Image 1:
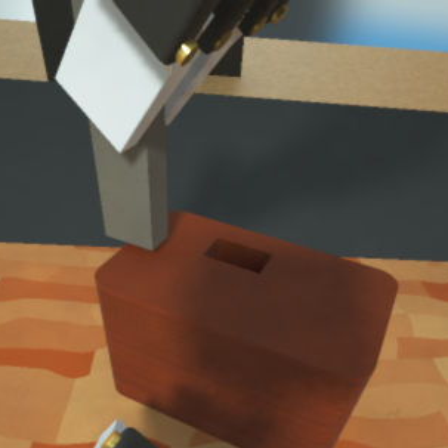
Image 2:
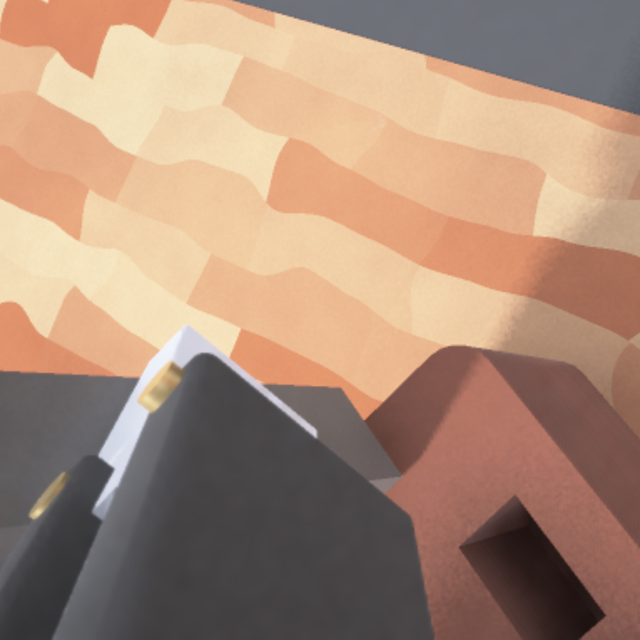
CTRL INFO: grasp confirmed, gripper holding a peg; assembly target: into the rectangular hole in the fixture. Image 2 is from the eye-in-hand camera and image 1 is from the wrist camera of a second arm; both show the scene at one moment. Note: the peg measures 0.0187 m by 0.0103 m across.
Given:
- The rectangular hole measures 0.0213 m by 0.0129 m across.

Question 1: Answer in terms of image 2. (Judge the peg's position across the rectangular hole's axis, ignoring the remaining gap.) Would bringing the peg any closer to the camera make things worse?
No
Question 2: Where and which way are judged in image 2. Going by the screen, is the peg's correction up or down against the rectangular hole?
The correction is down on the screen.
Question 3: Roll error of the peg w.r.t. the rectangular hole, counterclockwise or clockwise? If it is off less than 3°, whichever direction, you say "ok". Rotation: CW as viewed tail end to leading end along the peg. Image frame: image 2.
ok
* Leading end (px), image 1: [137, 235]
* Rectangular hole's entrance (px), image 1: [238, 254]
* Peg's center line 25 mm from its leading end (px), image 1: [130, 162]
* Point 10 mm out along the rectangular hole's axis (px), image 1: [241, 228]
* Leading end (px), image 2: [350, 450]
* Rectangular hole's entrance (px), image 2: [529, 579]
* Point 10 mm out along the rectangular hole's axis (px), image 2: [506, 590]
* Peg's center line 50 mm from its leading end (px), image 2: [149, 464]
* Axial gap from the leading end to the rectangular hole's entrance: 2.9 mm
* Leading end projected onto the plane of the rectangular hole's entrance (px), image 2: [358, 450]
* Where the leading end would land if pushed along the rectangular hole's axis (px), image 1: [137, 243]
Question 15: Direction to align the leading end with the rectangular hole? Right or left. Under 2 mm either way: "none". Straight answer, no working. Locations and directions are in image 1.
Right
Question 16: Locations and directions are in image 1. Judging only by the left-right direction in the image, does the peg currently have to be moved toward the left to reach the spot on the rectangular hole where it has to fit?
No
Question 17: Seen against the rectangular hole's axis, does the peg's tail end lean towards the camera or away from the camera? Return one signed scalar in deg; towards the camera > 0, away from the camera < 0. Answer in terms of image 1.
0
